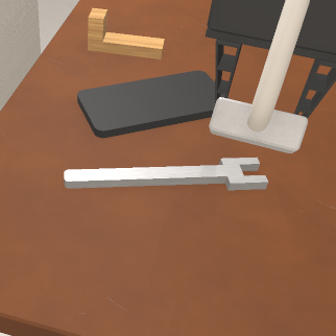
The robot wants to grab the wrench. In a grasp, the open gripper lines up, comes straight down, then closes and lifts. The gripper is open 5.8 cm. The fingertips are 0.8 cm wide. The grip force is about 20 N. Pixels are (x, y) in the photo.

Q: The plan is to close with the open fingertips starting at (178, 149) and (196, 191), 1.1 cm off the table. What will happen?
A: The fingers miss it, and close on air.
